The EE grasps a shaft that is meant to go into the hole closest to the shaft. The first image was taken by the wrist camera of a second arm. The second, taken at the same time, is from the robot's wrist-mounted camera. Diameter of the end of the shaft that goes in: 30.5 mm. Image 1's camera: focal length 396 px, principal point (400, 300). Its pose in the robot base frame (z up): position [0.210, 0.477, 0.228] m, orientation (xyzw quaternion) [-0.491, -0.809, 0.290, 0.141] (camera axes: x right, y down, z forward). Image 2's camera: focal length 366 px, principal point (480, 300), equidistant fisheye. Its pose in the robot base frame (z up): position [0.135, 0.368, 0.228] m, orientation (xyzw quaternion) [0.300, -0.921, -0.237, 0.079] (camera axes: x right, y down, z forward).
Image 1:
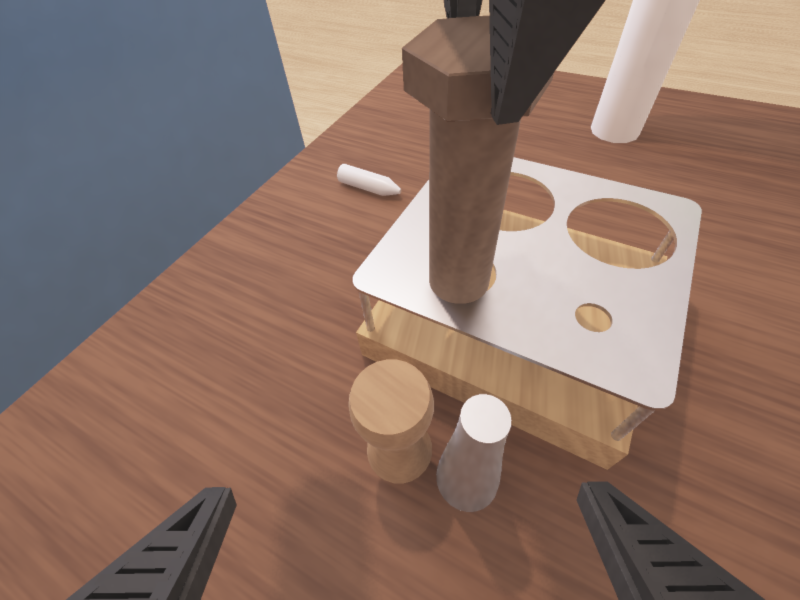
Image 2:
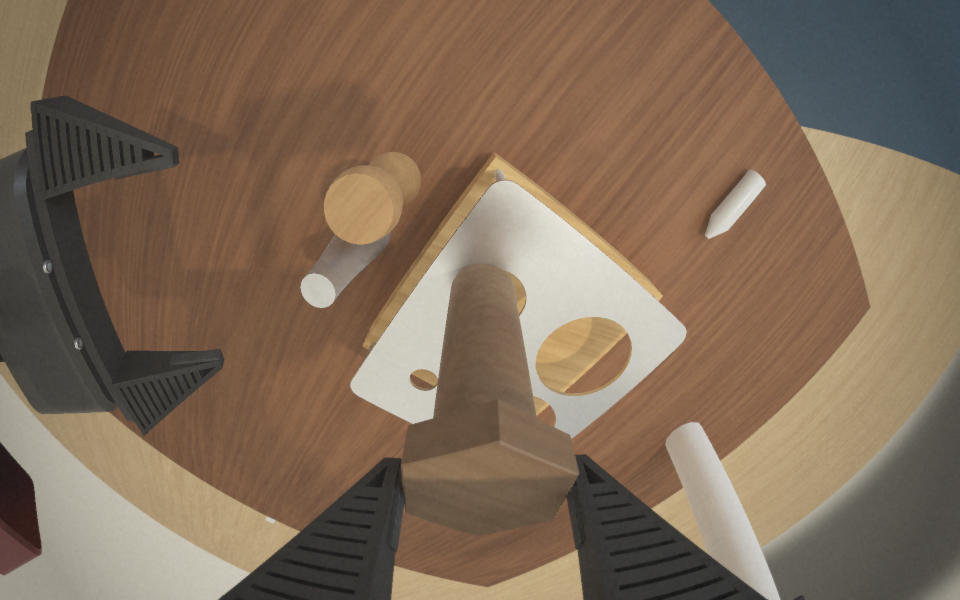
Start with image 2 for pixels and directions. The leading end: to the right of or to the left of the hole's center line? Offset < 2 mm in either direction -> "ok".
left
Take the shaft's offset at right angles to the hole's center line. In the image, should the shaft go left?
No
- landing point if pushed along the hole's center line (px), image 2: (482, 292)
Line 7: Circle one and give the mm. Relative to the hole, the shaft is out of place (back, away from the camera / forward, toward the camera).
Forward, toward the camera, 4.2 mm
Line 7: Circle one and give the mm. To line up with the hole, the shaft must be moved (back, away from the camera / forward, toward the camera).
Back, away from the camera, 4.2 mm
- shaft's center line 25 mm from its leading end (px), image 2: (483, 320)
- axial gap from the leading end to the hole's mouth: 0.3 mm
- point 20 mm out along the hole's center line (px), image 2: (494, 321)
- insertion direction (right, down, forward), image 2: [0.00, -0.48, 0.88]
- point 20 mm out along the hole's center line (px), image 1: (467, 244)
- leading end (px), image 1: (458, 279)
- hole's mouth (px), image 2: (492, 299)
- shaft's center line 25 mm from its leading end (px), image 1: (462, 244)
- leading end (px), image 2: (482, 292)
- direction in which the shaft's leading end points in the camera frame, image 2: [0.00, -0.48, 0.88]
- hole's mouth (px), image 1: (464, 271)
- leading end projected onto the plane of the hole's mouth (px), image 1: (458, 280)
